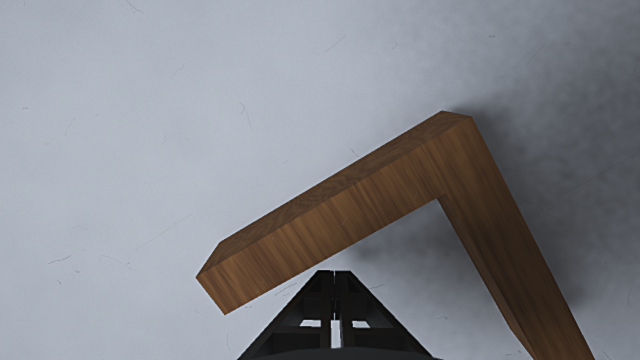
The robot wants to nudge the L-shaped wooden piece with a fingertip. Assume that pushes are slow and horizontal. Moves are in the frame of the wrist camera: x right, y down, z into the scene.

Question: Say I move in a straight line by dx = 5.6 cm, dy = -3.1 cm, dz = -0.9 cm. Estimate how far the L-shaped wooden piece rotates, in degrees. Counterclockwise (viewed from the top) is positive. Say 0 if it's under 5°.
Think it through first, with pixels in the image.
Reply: The push goes from [333, 280] to [509, 190].
In the image, it goes mostly right.
The center of mass is at [413, 233]. Projected to the push's height, it's at [415, 237].
The push's line passes through the center of mass.
Pushing right, through the center of mass, slides it with almost no turn.
Answer: 0
